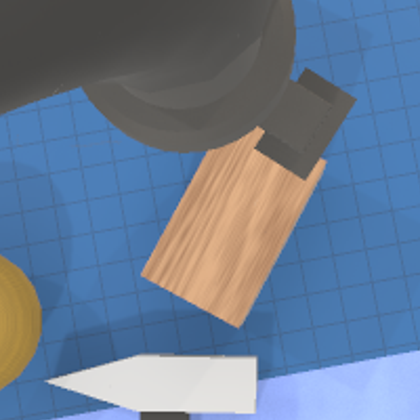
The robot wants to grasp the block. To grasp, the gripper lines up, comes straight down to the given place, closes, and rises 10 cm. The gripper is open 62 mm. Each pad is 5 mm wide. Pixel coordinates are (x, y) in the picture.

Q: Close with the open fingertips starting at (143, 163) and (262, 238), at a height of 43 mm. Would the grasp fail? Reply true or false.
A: true
